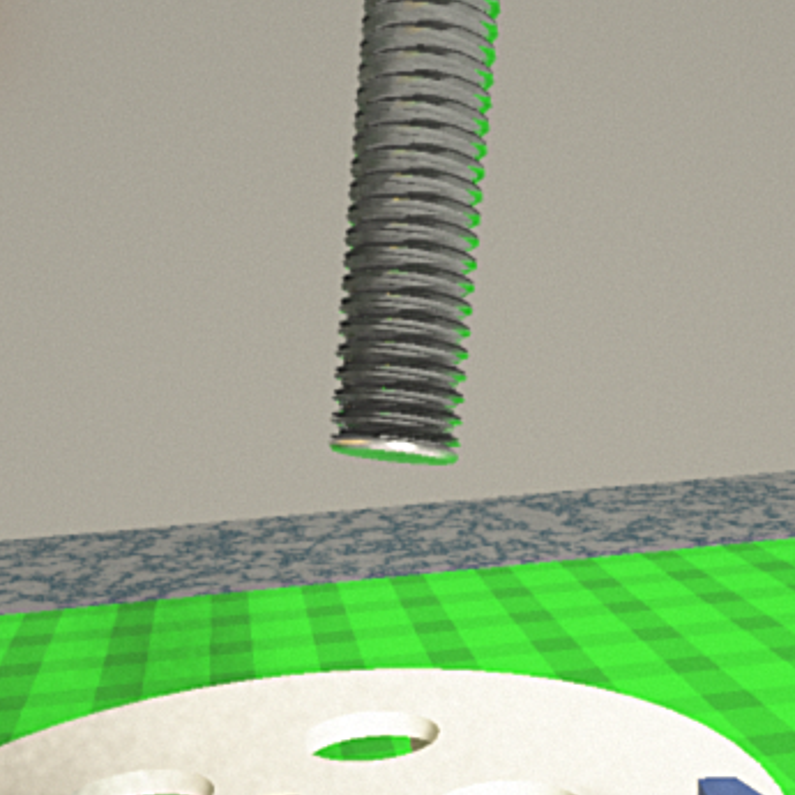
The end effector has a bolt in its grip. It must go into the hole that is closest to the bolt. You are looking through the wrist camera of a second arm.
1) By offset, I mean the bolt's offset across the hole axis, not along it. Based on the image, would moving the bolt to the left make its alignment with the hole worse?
No
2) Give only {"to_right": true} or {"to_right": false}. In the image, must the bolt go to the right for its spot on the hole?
{"to_right": false}
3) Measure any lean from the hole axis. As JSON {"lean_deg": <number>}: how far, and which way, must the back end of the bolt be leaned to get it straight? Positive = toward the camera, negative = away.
{"lean_deg": 14}
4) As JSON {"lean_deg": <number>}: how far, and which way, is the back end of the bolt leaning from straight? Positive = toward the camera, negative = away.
{"lean_deg": -14}
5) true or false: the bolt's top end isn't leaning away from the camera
false
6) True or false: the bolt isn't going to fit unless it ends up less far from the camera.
True
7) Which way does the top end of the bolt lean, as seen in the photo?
Right
